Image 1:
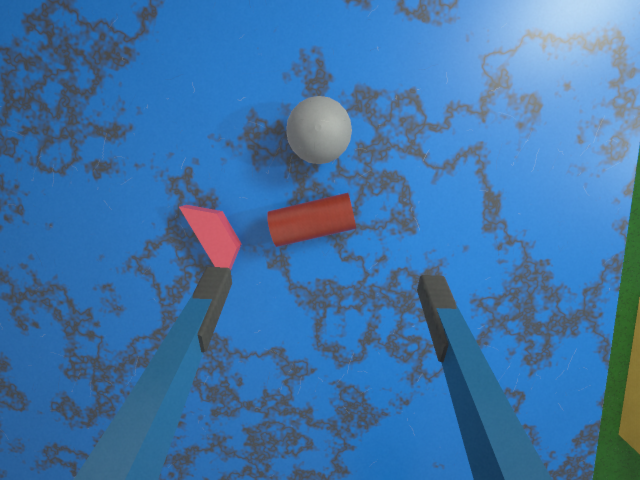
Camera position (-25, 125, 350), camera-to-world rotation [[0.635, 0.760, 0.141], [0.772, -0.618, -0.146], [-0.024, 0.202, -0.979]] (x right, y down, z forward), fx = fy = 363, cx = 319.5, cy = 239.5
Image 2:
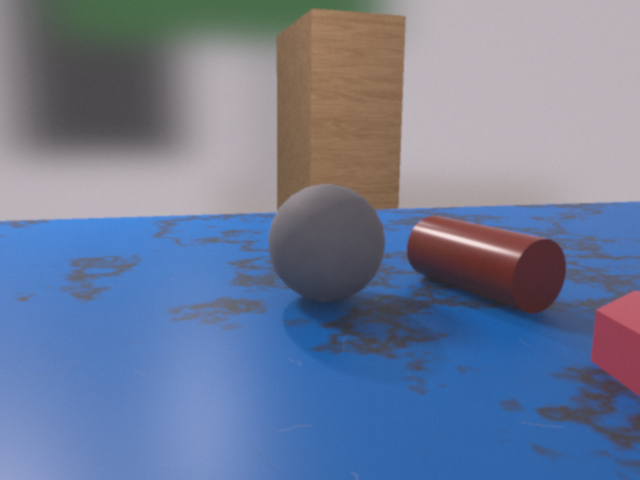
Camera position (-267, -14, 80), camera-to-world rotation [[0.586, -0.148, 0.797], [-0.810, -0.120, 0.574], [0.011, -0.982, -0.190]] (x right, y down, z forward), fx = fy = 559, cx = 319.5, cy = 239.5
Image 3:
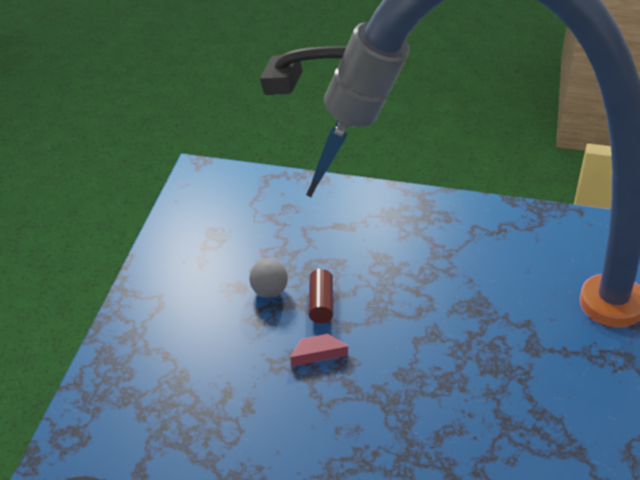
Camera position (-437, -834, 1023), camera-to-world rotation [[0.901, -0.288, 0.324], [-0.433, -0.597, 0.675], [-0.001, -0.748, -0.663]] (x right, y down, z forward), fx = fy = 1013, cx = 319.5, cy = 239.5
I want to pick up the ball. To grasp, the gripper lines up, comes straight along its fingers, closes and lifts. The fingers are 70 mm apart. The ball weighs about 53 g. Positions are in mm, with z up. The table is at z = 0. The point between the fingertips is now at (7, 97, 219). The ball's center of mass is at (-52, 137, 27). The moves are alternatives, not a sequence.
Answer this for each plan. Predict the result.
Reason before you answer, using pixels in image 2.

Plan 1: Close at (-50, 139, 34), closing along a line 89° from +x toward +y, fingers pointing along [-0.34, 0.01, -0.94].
Open fingertips: (272, 220) and (389, 236)
Their height above the table: 34 mm
Way in: clear.
The fingers overlap it by 21 mm from their tips.
Width at the pads: 52 mm
Once gripped, the pads press on it about 15° from head-on.
Weight: about 53 g
Center of mass: (326, 242)
The pads can hold that.
Answer: It's held firmly, and lifts cleanly.

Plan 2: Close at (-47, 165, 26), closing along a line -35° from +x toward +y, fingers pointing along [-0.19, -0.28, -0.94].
Open fingertips: (220, 241) and (350, 234)
Their height above the table: 26 mm
Way in: clear.
The fingers overlap it by 8 mm from their tips.
They only catch its edge, so the first finger pushes it aside.
Answer: A finger catches its edge, and pushes it aside.

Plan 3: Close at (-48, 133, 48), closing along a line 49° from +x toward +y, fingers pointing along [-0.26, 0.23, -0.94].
Open fingertips: (322, 193) and (360, 211)
Their height above the table: 48 mm
Way in: clear.
The fingers overlap it by 7 mm from their tips.
They meet a corner or a slope.
That's too steep for friction to hold.
Answer: It slips out of the fingers as they lift.

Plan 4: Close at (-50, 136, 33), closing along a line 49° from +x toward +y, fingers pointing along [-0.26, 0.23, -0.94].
Open fingertips: (316, 220) and (351, 246)
Their height above the table: 33 mm
Way in: clear.
The fingers overlap it by 22 mm from their tips.
Width at the pads: 53 mm
Once gripped, the pads press on it about 15° from head-on.
Weight: about 53 g
Center of mass: (326, 242)
The pads can hold that.
Answer: It's held firmly, and lifts cleanly.

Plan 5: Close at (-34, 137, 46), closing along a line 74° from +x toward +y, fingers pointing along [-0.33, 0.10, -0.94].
Open fingertips: (306, 194) and (398, 209)
Their height above the table: 46 mm
Way in: clear.
The fingers overlap it by 4 mm from their tips.
They meet a corner or a slope.
That's too steep for friction to hold.
Answer: It slips out as the fingers close.

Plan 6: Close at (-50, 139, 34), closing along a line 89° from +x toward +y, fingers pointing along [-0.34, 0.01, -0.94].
Open fingertips: (272, 221) and (389, 237)
Their height above the table: 34 mm
Way in: clear.
The fingers overlap it by 21 mm from their tips.
Width at the pads: 52 mm
Once gripped, the pads press on it about 15° from head-on.
Weight: about 53 g
Center of mass: (326, 242)
The pads can hold that.
Answer: It's held firmly, and lifts cleanly.

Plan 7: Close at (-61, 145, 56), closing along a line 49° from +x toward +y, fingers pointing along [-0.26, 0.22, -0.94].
Open fingertips: (287, 177) and (318, 192)
Their height above the table: 56 mm
Way in: clear.
Between the pads: nothing. They close 2 mm short of it.
Answer: The fingers miss it, and close on air.

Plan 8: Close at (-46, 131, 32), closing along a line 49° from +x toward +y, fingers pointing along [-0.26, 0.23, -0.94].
Open fingertips: (327, 221) and (366, 248)
Their height above the table: 32 mm
Way in: clear.
The fingers overlap it by 20 mm from their tips.
Width at the pads: 51 mm
Once gripped, the pads press on it about 15° from head-on.
Weight: about 53 g
Center of mass: (326, 242)
The pads can hold that.
Answer: It's held firmly, and lifts cleanly.
